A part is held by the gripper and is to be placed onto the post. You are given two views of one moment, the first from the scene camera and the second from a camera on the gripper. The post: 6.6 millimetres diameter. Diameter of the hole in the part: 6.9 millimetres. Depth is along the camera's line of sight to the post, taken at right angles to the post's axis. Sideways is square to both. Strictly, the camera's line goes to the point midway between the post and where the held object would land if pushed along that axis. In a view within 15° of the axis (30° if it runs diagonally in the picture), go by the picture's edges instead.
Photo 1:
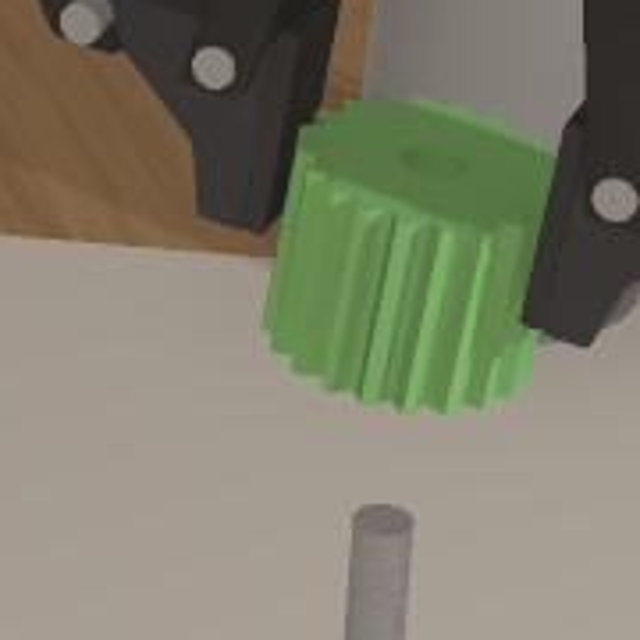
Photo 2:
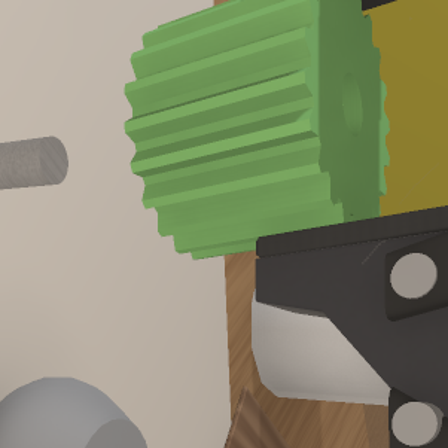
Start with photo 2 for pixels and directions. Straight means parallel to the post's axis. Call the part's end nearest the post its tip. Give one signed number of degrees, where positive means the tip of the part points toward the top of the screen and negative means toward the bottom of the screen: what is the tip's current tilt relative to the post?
-6
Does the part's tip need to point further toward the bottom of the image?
No
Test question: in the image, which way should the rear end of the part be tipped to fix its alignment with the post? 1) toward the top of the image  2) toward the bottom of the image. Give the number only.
2
